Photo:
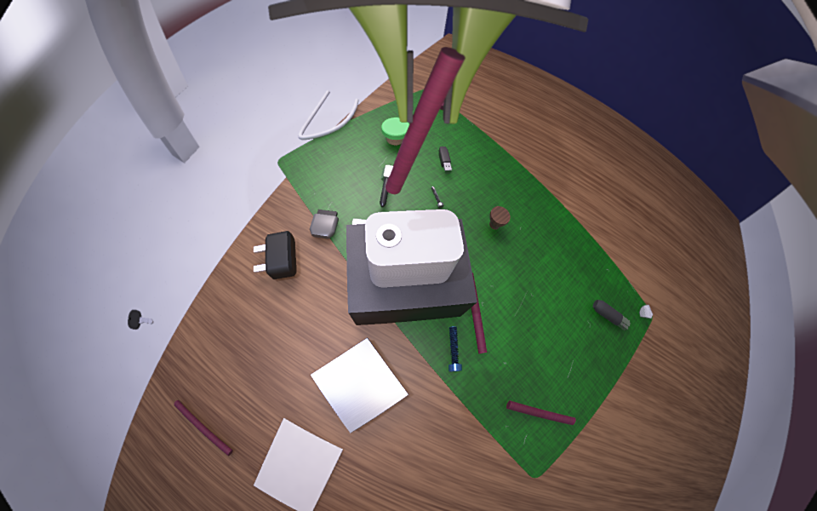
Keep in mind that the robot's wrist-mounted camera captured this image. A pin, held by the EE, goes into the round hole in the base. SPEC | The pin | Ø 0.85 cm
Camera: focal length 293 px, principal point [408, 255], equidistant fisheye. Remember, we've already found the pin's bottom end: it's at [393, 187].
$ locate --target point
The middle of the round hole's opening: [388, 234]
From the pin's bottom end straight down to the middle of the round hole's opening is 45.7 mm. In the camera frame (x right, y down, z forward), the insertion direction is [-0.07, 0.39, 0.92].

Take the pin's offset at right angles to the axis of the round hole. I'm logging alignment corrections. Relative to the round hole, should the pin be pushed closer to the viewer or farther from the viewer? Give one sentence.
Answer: It should be pushed closer to the viewer.

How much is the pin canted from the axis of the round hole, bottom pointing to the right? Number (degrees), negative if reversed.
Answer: -12.6
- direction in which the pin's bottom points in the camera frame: [-0.28, 0.38, 0.88]
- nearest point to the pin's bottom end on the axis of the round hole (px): [389, 194]
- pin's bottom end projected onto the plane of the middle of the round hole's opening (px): [391, 229]
